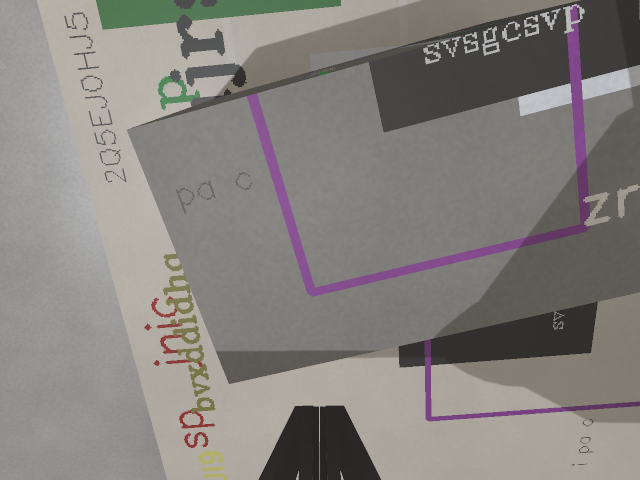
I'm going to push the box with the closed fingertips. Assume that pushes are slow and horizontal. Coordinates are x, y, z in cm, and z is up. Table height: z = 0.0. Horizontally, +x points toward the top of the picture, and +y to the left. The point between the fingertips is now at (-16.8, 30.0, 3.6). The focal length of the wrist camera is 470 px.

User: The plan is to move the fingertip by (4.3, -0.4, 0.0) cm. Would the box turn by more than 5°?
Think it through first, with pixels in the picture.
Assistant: The push goes from (319, 427) to (339, 252).
In the picture, it goes mostly up.
The center of mass is at (379, 172). Projected to the push's height, it's at (384, 182).
The push's line passes left of the center of mass.
Pushing up, left of the center of mass, turns it clockwise.
Answer: Yes
